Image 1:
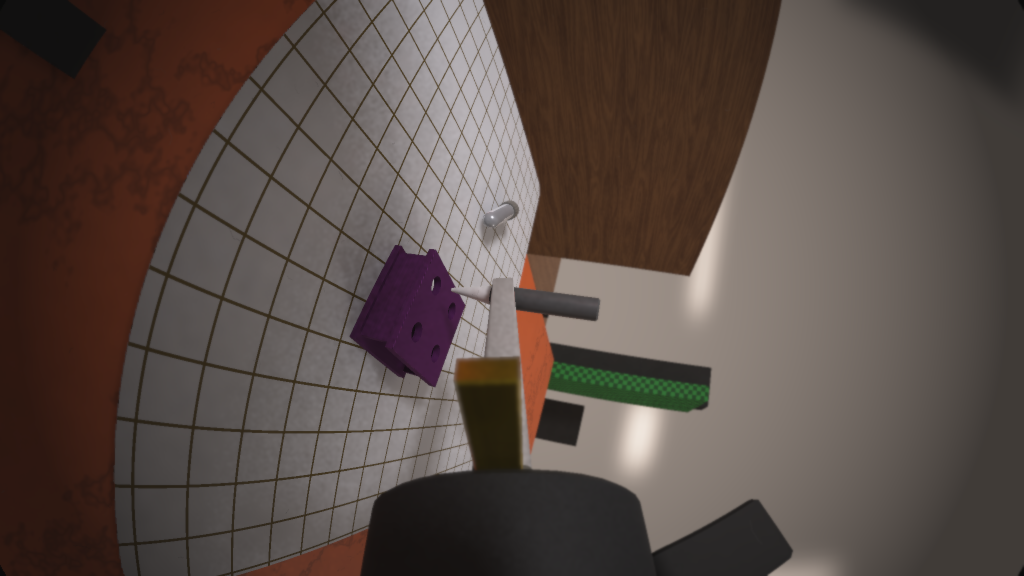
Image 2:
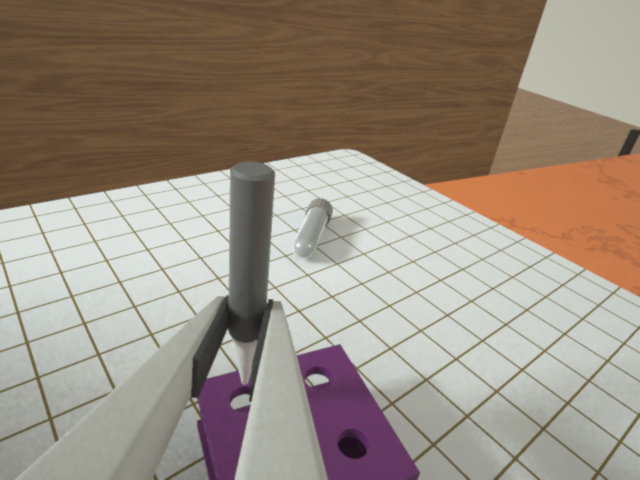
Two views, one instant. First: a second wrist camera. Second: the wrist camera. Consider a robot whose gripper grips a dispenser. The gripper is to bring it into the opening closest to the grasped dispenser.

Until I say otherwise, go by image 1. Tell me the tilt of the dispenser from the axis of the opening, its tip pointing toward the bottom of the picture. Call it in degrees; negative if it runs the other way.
1
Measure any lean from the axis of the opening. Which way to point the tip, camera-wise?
Away from the camera.
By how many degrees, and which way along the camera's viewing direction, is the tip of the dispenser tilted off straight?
2° toward the camera
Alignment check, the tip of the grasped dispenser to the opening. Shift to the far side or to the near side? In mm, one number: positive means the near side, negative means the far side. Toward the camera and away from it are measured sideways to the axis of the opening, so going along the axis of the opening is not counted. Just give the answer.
-1.0
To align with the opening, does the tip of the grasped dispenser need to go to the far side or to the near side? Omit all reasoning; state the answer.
Far side
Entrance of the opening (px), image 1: [436, 285]
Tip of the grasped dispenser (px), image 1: [451, 289]
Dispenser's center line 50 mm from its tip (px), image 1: [540, 302]
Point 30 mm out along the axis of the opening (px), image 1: [485, 293]
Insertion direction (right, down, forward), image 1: [-0.95, -0.14, 0.27]
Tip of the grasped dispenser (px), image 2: [244, 382]
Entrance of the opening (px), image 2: [244, 398]
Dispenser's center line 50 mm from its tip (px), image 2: [249, 264]
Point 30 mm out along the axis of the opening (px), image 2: [246, 339]
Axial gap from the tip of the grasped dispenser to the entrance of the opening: 10.5 mm
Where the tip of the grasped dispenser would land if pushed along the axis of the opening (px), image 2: [244, 401]
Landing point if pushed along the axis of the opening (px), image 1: [435, 287]
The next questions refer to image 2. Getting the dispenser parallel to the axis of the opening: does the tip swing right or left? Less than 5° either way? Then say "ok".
ok
